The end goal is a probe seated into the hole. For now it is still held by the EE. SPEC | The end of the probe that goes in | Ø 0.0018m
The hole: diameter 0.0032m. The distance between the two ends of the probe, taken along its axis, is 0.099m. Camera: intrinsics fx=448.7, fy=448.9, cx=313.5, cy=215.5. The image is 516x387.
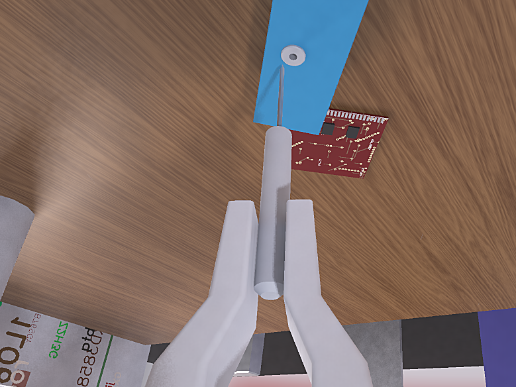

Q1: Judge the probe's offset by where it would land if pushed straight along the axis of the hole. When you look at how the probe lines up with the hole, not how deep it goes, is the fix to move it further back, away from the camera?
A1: No
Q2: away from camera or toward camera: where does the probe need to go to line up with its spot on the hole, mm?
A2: toward camera, 3.9 mm
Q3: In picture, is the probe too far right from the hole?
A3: No
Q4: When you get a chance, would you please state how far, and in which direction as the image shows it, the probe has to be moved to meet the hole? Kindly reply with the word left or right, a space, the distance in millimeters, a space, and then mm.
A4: right 3.6 mm
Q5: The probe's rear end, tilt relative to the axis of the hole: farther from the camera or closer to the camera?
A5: Closer
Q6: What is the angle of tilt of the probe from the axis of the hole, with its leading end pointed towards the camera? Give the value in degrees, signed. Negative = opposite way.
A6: -6
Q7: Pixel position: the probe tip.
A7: (282, 64)
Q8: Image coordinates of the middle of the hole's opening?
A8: (293, 56)
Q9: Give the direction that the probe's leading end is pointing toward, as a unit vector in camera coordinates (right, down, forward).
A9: [-0.01, -0.82, 0.57]
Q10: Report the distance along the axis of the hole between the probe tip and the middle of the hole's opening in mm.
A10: 1.1 mm
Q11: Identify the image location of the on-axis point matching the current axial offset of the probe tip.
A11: (292, 58)
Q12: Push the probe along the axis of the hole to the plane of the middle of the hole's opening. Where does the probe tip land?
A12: (282, 63)
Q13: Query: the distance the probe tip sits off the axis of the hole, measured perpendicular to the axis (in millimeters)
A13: 5.3
